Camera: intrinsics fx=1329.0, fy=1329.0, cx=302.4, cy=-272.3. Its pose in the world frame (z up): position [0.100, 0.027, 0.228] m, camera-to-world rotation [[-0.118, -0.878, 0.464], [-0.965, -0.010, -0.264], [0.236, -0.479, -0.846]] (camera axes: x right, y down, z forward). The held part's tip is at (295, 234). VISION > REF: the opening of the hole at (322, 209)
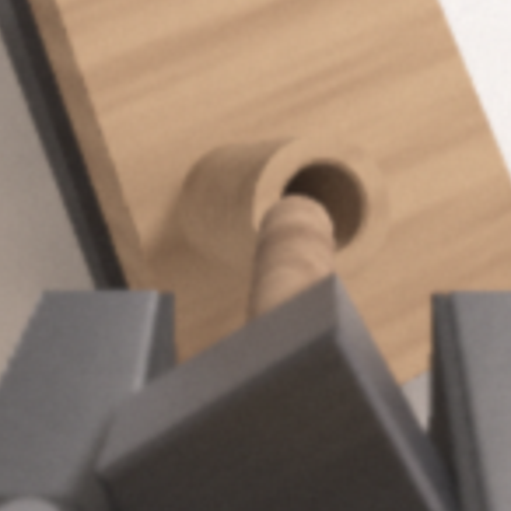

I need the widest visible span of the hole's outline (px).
95
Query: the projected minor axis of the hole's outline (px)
84
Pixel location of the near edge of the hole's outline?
(280, 206)
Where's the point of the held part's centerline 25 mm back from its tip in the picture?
(293, 306)
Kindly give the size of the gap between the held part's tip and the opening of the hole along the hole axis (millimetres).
10.8
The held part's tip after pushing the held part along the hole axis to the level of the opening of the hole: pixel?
(266, 231)
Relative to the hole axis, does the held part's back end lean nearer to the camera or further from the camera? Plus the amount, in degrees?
17° nearer
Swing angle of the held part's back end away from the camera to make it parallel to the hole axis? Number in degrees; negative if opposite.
+17
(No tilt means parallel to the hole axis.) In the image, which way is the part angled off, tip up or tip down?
Tip up
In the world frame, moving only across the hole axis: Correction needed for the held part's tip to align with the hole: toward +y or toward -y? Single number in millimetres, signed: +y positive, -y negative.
-7.0
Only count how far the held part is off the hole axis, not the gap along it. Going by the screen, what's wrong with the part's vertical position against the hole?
It's low
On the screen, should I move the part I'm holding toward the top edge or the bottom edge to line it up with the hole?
top
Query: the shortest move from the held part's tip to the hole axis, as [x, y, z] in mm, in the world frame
[1.8, -7.0, -0.1]
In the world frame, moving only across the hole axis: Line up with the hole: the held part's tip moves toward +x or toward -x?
+x
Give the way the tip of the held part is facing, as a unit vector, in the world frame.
[0.35, -0.26, -0.90]
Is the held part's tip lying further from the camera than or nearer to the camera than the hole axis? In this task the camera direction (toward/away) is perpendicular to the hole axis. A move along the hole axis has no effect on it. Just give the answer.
nearer
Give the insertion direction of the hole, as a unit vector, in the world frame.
[0.18, 0.06, -0.98]
